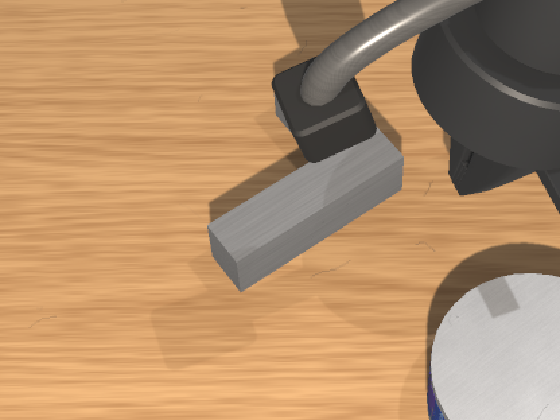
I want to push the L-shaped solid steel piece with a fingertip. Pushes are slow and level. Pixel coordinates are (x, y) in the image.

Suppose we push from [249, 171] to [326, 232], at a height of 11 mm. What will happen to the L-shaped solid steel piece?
It slides, and turns counterclockwise by about 45° (seen from above).
